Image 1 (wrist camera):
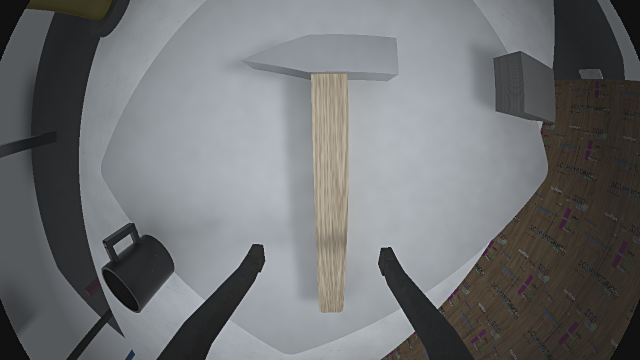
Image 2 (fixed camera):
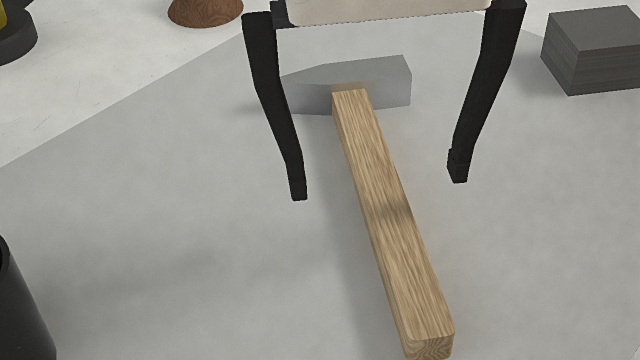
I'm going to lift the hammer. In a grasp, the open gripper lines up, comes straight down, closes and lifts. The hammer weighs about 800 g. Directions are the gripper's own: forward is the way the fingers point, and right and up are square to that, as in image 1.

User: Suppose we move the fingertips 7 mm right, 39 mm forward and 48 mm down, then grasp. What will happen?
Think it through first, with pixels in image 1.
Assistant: Open fingertips: [284, 269] and [370, 270]
Their height above the table: 10 mm
Way in: clear.
The fingers overlap it by 13 mm from their tips.
Width at the pads: 27 mm
Once gripped, the pads press on it head-on.
Weight: about 800 g
Center of mass: [333, 76], 187 mm horizontally from the middle of where it's gripped
That's more twist than the pads can resist.
Answer: It swings in the fingers, since they grip too far from its center of mass.
